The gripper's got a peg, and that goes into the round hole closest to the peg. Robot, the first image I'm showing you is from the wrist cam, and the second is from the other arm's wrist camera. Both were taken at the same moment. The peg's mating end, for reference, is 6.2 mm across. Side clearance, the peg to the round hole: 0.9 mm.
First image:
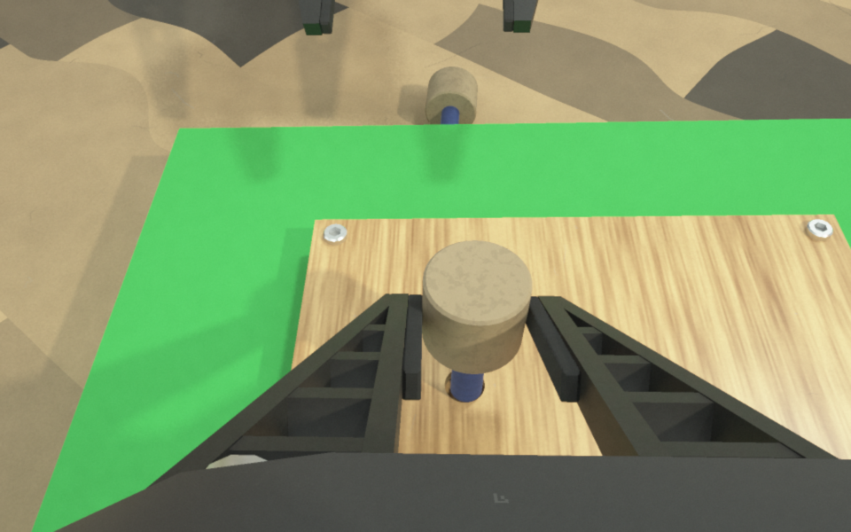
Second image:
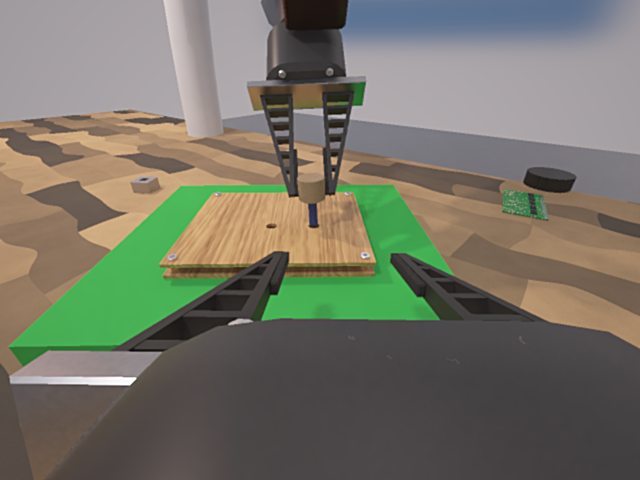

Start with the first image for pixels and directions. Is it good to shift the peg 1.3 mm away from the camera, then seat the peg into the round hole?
Not yet. Tilt the peg's tail end 3 degrees left, pivoting on its bottom. Then make that move, and slide it straight in.
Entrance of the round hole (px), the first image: (464, 384)
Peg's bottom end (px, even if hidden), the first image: (465, 390)
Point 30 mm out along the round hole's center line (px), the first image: (466, 291)
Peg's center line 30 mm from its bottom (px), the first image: (475, 296)
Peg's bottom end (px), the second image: (313, 224)
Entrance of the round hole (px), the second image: (313, 225)
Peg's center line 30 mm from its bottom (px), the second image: (311, 183)
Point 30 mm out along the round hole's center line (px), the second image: (313, 184)
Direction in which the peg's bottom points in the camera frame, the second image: [0.04, 0.86, 0.51]
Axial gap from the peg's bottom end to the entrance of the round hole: 0.3 mm
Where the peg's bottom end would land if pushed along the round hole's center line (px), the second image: (313, 224)
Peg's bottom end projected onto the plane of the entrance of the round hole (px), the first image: (465, 390)

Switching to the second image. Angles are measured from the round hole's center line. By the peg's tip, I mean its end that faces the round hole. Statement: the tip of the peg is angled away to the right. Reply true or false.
true
